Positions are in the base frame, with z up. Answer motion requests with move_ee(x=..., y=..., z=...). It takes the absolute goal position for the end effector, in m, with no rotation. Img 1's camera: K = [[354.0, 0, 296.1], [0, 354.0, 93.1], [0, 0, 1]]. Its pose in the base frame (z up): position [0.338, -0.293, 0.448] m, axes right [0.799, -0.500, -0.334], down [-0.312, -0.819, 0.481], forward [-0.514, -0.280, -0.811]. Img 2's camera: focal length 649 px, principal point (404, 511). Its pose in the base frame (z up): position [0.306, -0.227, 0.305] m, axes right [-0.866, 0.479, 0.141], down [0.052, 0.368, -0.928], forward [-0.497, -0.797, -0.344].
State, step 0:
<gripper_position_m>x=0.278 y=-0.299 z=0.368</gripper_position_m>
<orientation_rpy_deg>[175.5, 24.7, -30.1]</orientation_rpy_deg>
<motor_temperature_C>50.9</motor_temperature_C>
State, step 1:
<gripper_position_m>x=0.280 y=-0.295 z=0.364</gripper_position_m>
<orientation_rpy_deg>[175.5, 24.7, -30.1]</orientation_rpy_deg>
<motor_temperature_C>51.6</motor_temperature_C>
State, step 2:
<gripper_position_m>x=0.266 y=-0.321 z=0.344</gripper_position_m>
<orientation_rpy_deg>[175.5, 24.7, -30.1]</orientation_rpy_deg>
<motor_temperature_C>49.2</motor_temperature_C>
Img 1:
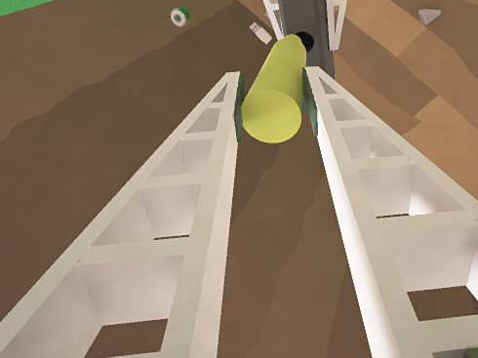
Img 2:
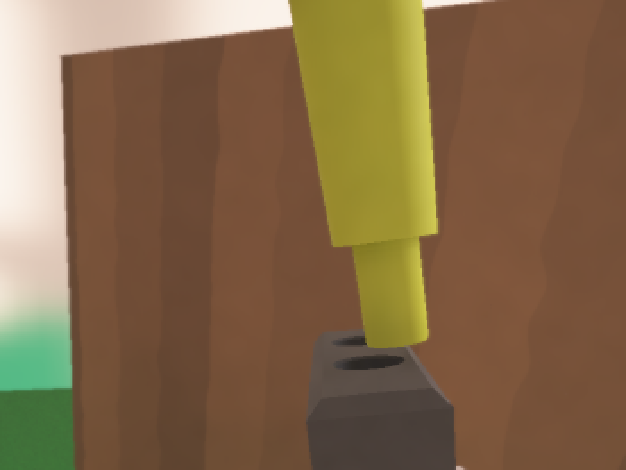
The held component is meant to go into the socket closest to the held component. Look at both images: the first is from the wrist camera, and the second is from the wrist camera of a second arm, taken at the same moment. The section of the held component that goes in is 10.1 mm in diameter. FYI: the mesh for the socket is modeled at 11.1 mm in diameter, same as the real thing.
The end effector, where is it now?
x=0.266 y=-0.321 z=0.344
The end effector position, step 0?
x=0.278 y=-0.299 z=0.368
